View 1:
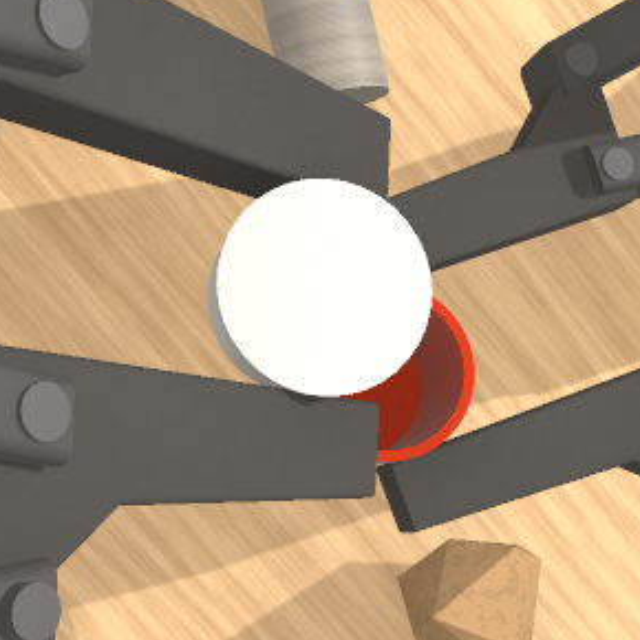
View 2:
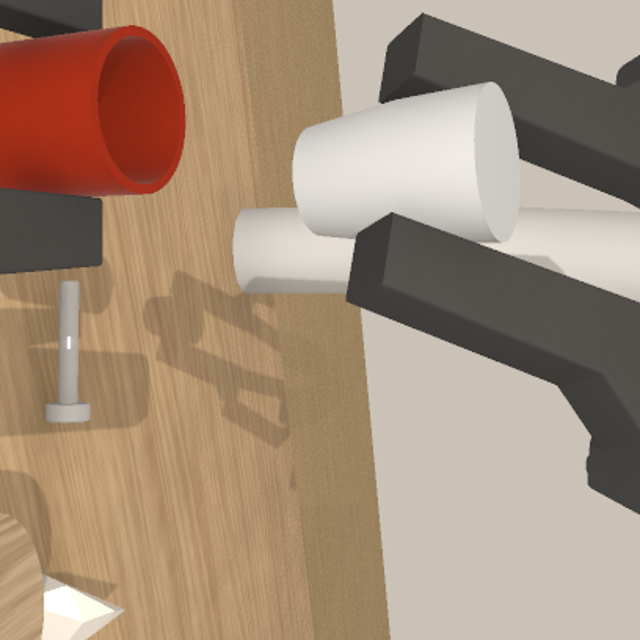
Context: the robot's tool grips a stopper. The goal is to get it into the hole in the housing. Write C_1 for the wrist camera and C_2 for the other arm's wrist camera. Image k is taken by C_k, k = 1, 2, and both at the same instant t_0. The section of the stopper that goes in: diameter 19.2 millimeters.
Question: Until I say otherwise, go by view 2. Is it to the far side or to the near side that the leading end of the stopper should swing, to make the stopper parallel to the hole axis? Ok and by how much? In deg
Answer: 1.0° to the near side
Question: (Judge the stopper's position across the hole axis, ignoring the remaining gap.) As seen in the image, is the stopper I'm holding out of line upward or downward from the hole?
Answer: downward
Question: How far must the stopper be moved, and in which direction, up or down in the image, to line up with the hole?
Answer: 11.2 mm up
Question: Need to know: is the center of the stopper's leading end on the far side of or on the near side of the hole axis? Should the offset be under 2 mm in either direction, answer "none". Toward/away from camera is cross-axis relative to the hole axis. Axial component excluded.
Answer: Far side
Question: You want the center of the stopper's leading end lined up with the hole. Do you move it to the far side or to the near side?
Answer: Near side
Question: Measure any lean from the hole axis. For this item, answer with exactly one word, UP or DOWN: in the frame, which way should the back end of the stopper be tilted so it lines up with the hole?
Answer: DOWN
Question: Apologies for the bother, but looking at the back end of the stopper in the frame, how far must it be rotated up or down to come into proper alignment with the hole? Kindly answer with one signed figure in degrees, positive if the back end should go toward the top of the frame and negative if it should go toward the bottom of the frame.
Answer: -3.0°
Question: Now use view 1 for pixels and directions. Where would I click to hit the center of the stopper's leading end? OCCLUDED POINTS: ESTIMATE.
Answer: (281, 313)
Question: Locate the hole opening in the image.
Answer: (387, 371)
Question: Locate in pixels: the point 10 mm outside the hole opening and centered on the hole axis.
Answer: (403, 363)
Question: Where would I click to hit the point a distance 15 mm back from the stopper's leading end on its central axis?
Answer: (306, 299)
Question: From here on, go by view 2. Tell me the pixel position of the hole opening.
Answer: (141, 110)
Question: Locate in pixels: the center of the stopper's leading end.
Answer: (317, 181)
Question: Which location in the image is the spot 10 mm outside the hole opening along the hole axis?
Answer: (204, 105)
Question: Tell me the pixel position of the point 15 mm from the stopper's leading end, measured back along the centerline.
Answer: (419, 170)
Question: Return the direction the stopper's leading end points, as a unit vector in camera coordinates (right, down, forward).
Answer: [-0.87, 0.05, 0.49]
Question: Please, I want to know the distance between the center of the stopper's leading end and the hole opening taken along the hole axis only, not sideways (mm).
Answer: 20.4
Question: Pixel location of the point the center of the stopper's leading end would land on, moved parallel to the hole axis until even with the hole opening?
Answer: (192, 187)
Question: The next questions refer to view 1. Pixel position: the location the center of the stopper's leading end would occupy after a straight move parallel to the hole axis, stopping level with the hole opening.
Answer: (261, 334)
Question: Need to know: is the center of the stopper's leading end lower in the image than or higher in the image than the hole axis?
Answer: Higher
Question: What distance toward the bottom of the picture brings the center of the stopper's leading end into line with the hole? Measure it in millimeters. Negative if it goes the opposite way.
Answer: 4.1
